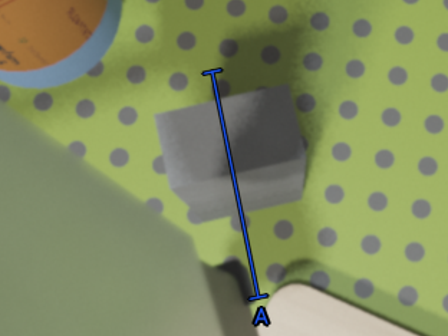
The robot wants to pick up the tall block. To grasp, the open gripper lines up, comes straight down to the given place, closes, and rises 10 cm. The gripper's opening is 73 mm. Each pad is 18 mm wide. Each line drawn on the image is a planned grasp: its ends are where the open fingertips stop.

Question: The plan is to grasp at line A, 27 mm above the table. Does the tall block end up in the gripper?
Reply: Yes.
